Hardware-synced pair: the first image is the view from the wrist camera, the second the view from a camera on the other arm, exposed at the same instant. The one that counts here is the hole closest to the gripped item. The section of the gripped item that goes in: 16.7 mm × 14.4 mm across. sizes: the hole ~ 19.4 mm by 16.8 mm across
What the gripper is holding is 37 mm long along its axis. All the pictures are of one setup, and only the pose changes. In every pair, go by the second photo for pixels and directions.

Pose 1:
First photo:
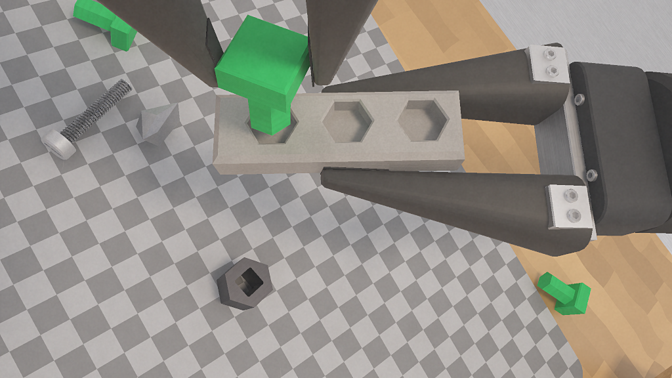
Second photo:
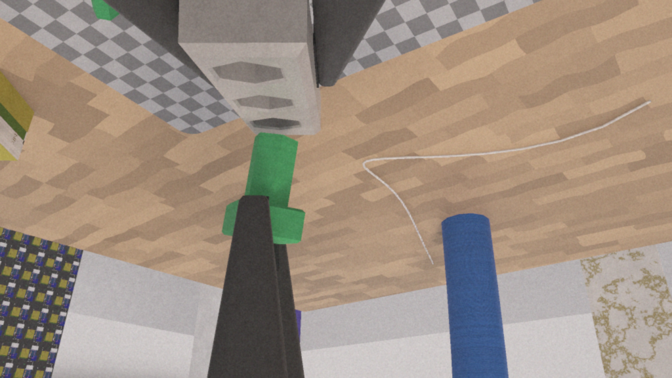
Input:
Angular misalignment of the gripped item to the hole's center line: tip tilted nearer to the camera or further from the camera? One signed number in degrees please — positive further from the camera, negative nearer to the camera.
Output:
4
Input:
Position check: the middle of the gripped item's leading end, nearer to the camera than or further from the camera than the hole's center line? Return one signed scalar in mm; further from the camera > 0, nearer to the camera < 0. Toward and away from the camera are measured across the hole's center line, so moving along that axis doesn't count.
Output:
0.0
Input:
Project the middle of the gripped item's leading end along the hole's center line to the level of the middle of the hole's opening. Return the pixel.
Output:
(276, 124)
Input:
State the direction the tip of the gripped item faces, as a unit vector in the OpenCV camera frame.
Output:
[0.14, -0.97, 0.18]

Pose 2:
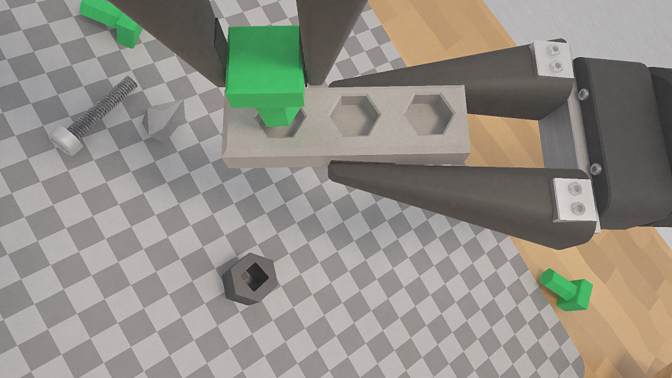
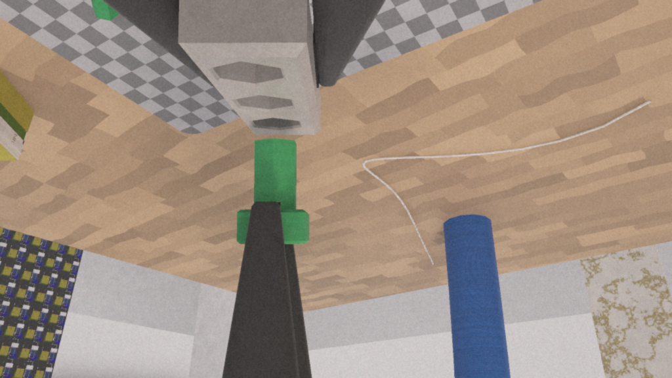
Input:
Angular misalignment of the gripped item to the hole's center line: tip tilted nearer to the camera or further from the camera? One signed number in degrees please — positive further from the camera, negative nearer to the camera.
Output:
0
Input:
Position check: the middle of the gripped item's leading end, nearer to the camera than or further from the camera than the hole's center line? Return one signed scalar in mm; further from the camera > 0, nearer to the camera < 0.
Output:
0.0
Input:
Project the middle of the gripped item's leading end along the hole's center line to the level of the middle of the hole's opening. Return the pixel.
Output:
(276, 124)
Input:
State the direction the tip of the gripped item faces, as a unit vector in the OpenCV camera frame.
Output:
[0.00, -1.00, 0.09]

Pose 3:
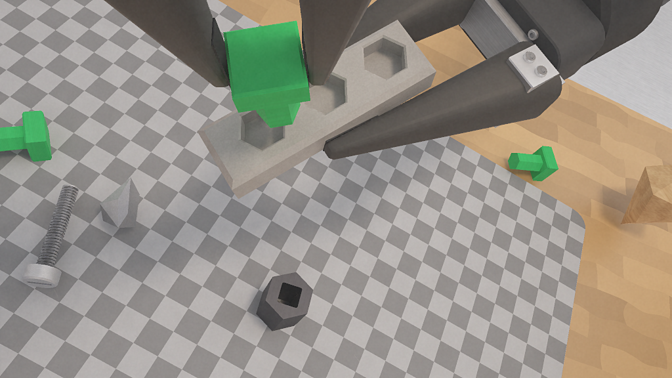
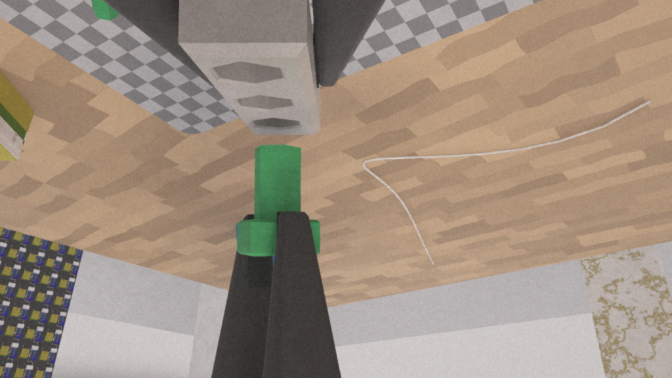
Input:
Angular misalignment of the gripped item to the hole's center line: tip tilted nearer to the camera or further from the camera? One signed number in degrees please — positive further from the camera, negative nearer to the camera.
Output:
0
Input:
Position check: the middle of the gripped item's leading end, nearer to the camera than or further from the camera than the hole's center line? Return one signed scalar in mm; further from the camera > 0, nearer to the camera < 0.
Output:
-8.2
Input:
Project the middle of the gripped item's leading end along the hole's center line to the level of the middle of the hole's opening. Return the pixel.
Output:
(278, 119)
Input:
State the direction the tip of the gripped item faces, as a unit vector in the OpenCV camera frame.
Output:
[0.00, -1.00, 0.09]

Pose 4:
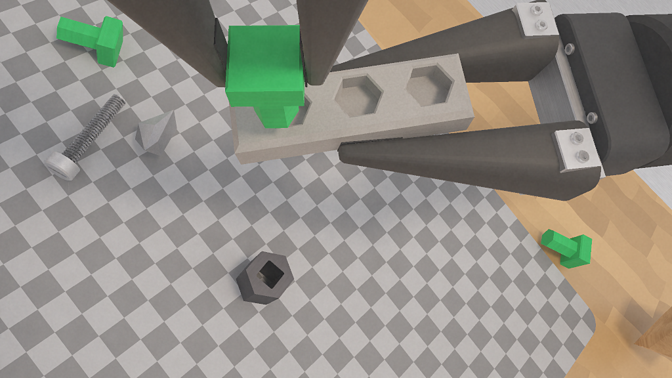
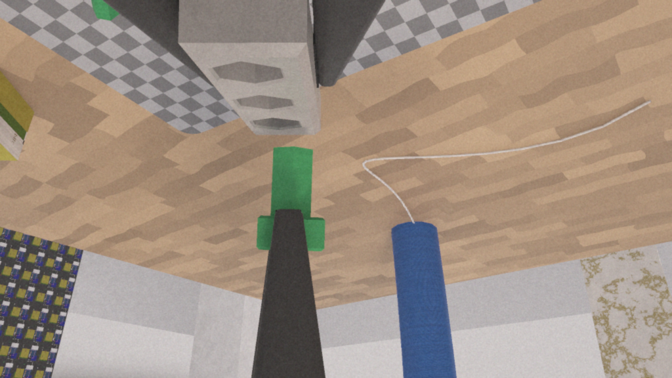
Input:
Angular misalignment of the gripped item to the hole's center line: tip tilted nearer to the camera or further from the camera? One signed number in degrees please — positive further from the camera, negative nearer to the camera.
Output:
1
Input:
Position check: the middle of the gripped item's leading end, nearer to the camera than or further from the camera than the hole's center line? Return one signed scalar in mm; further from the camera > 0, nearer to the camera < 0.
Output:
2.8
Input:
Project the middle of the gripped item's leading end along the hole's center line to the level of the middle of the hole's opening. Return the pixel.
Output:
(292, 126)
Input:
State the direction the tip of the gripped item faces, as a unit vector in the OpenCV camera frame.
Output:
[0.03, -0.99, 0.11]

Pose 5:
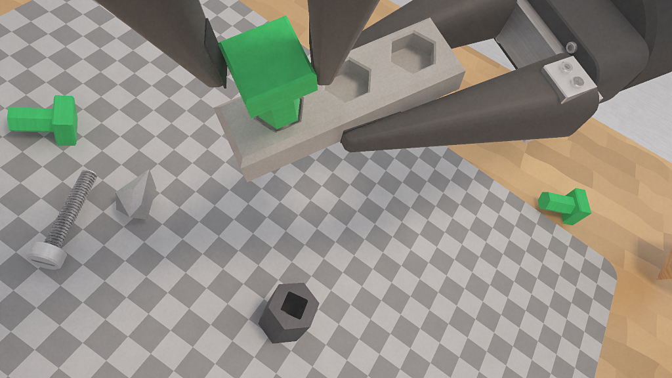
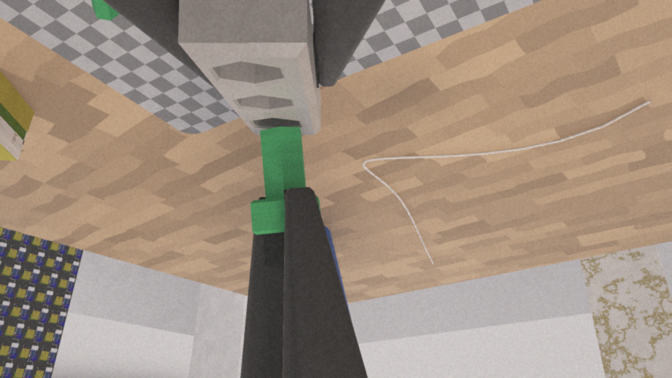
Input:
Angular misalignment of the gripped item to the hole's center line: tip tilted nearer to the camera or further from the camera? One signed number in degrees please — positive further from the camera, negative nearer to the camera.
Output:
0
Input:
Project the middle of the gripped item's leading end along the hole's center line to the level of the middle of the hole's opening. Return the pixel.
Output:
(281, 124)
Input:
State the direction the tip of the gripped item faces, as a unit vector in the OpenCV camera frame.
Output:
[-0.09, -0.99, 0.07]
